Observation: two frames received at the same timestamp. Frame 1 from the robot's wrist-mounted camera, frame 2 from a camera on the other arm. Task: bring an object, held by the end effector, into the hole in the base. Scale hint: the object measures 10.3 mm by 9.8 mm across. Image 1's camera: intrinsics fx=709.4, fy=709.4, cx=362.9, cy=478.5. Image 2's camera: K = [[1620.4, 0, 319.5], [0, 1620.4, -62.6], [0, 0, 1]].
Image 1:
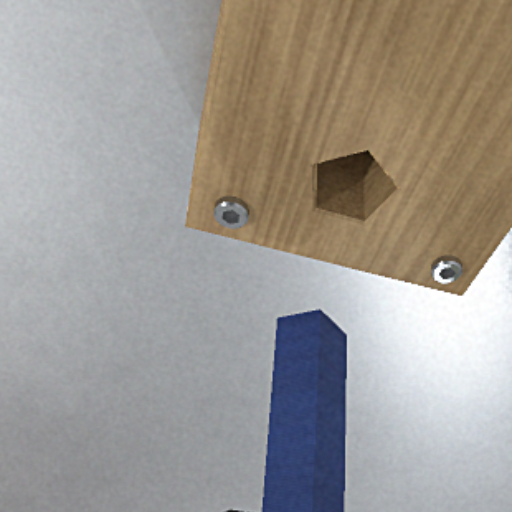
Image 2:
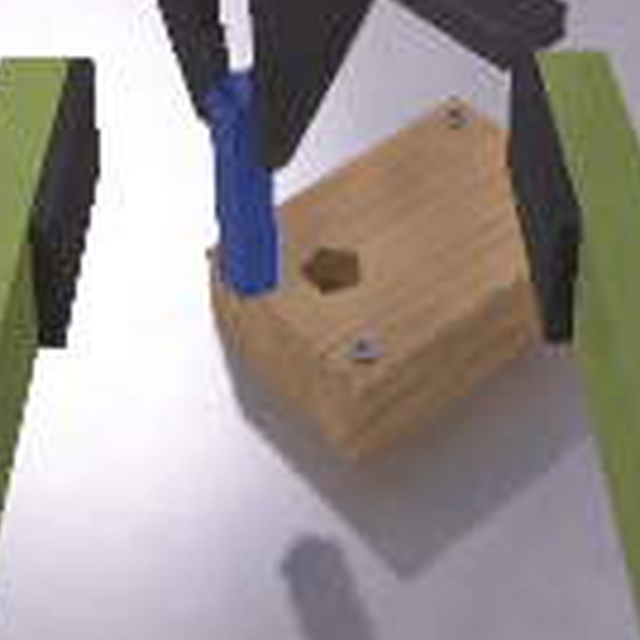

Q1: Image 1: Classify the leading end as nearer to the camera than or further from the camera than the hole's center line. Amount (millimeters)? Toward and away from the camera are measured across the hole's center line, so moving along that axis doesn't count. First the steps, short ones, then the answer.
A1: Image 1: leading end at (309, 333), hole at (352, 189)
Image 2: leading end at (251, 277), hole at (332, 269)
Let g be the gap along the axis, d the offset away from image 1's camera, and s the offset to the right in image 1
s ≈ -5.6 mm
In image 1 it looks 19.3 mm out along the axis: 0.65 g + 0.76 d + 0.03 s = 19.3
In image 2 it looks -1.0 mm out along the axis: 0.68 g - 0.61 d - 0.41 s = -1.0
Solving: g = 10.3 mm, d = 16.8 mm
So: 16.8 mm further
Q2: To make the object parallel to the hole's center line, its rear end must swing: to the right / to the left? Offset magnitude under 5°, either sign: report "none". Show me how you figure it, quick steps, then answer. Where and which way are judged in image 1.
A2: Leading end at (309, 333)
20 mm back along its center line: (303, 452)
If it were straight, that would be at (305, 455)
The difference has a component of 1.9 px to the left
At about 7.67 px/mm, that's 1.9 / 7.67 = 0.2 mm
Its rear end leans asin(0.2 / 20) = 1° that way, so its leading end points to the right
So: none
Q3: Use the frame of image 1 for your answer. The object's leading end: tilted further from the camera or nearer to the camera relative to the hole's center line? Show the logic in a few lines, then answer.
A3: If it were straight, the object would be seen about 52° from end-on
It's seen about 49° from end-on
Its rear end leans 52 - 49 = 3° nearer to the camera, so its leading end points further from the camera
So: further
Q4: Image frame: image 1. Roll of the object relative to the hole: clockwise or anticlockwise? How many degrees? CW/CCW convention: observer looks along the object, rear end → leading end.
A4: 0°
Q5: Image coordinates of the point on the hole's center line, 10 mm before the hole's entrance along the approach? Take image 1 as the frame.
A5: (352, 246)
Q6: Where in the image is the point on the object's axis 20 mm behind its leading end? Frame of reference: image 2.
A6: (247, 189)
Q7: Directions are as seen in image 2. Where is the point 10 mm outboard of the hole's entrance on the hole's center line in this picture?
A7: (331, 230)
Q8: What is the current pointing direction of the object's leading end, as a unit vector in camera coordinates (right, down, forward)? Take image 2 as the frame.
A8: [0.01, 0.84, 0.55]
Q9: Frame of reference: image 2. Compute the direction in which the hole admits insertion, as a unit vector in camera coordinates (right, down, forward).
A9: [0.02, 0.81, 0.59]
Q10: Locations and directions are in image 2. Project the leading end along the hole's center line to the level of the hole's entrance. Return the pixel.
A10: (254, 318)
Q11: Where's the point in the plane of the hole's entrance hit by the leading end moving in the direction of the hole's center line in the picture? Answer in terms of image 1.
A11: (310, 278)
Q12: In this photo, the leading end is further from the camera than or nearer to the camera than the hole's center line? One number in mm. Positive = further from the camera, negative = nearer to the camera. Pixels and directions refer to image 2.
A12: -10.4
